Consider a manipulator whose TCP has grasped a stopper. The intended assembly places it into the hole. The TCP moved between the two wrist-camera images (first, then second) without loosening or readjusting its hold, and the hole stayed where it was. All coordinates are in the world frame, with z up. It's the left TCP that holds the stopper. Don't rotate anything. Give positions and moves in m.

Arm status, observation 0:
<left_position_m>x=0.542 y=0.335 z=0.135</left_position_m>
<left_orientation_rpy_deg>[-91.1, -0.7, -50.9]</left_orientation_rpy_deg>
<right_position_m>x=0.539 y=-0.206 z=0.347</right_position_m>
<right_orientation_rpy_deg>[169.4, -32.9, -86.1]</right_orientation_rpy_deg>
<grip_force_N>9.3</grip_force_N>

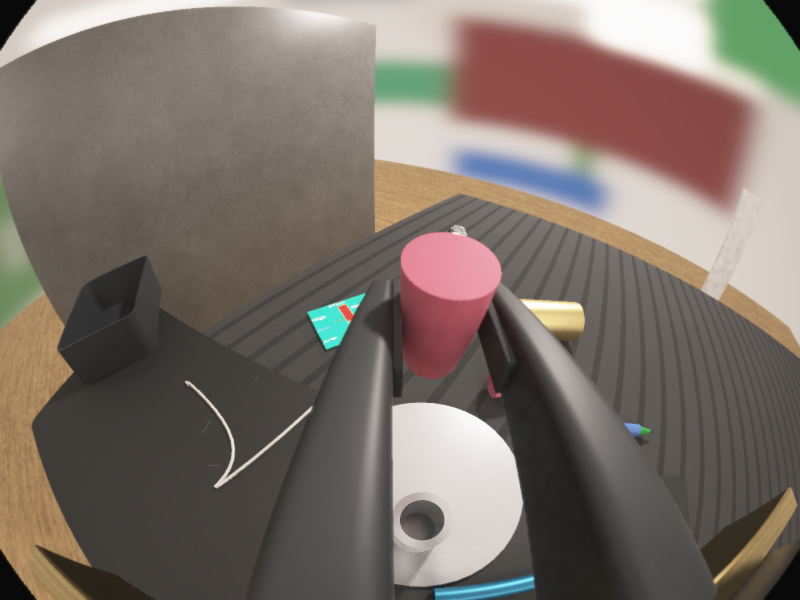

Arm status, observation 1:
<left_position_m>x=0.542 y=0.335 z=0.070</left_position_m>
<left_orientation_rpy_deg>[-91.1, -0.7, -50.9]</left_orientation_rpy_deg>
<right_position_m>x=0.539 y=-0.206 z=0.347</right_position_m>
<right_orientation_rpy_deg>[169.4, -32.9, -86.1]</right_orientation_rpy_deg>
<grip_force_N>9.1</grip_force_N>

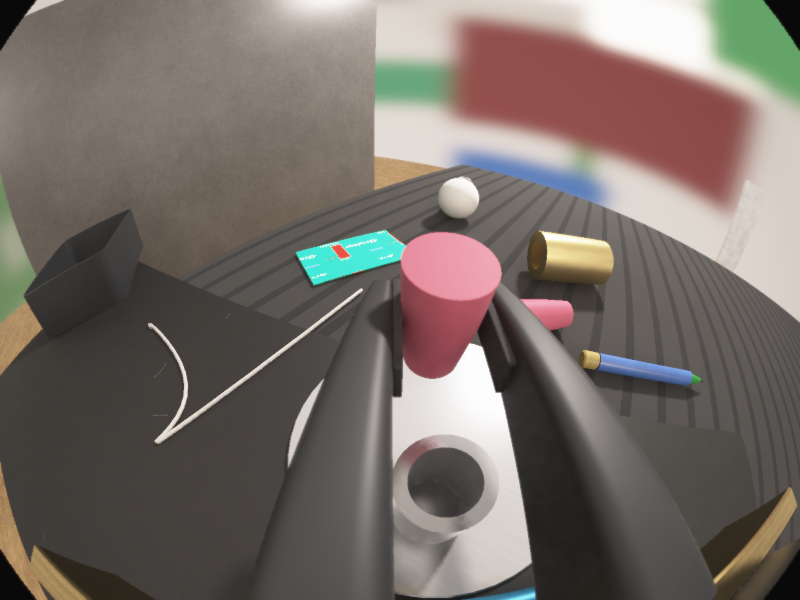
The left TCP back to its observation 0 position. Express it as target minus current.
x=0.000 y=0.000 z=0.065
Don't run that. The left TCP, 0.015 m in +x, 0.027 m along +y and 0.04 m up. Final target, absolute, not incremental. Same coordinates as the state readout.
x=0.557 y=0.362 z=0.110
